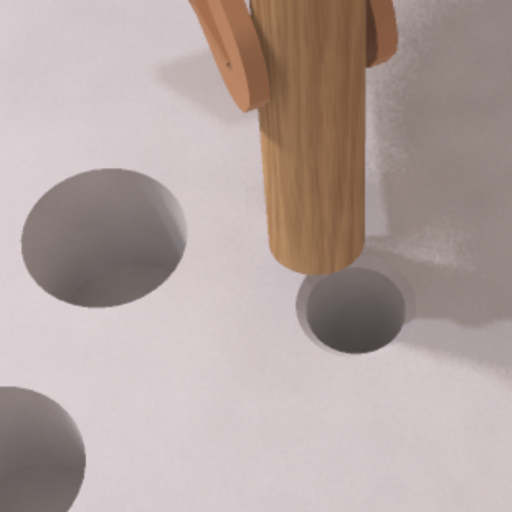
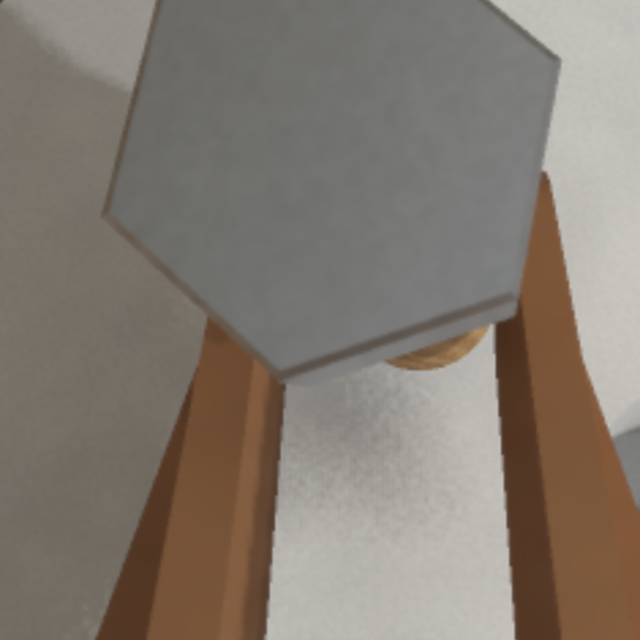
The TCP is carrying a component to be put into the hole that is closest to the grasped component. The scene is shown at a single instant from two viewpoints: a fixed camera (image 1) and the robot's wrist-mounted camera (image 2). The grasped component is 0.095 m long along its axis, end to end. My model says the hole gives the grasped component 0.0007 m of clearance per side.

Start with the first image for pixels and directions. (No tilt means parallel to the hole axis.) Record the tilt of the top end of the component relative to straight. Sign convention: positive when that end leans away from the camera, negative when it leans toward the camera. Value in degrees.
11°
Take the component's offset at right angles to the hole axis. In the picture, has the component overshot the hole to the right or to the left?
It has overshot to the left.
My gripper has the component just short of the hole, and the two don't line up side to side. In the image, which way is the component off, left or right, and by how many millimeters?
Left, 7.8 mm
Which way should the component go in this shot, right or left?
It should go right.
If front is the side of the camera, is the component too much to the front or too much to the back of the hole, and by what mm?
Too much to the back, 8.5 mm.
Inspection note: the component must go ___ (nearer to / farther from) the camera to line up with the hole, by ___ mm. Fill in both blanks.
Nearer to, 8.5 mm
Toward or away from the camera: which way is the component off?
Away from the camera
